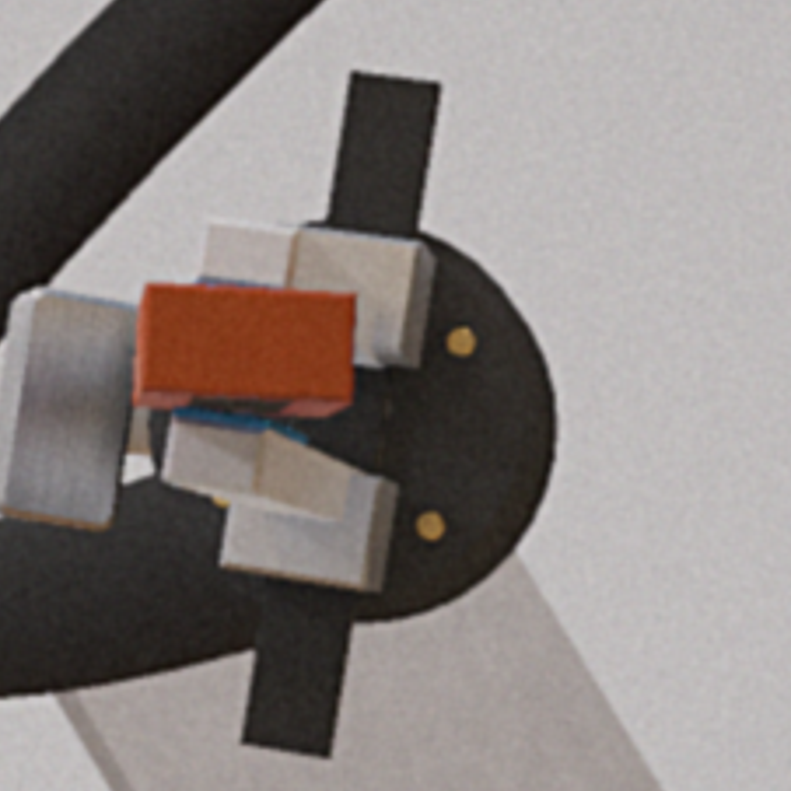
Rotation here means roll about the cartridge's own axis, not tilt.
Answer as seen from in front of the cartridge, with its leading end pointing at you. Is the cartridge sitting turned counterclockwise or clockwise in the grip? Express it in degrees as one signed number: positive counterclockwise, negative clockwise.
+6
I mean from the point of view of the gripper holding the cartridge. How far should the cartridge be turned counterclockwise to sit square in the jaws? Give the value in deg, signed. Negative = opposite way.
+6
